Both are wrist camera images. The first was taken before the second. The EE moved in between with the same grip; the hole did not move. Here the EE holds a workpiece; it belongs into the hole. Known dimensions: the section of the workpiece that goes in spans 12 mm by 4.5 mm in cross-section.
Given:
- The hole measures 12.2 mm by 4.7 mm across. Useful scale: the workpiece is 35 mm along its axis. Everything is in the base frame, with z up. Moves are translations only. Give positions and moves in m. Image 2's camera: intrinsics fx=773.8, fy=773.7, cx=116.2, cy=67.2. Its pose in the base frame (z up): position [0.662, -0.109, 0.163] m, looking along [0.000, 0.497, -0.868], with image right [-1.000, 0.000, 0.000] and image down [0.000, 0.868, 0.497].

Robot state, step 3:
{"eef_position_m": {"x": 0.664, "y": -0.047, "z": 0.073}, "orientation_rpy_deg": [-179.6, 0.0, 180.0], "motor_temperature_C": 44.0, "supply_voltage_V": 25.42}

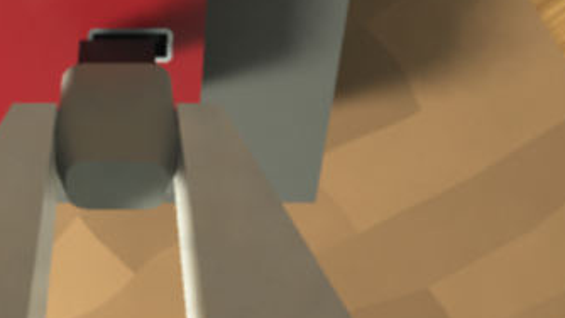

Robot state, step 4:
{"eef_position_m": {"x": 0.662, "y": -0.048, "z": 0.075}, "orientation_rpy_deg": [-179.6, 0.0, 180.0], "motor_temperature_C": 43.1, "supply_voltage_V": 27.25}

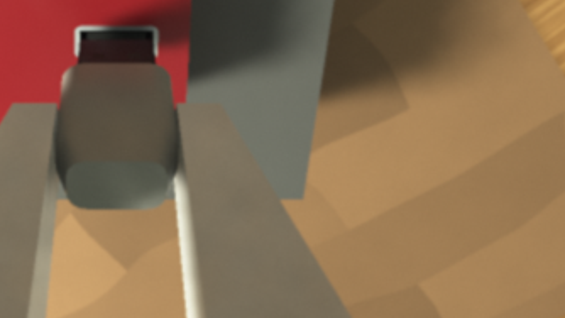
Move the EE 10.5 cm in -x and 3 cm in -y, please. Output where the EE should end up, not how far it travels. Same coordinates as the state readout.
{"x": 0.557, "y": -0.078, "z": 0.075}

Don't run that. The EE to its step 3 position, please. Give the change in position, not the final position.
{"x": 0.002, "y": 0.001, "z": -0.002}

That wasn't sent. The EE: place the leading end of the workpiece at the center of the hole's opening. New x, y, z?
{"x": 0.662, "y": -0.048, "z": 0.072}
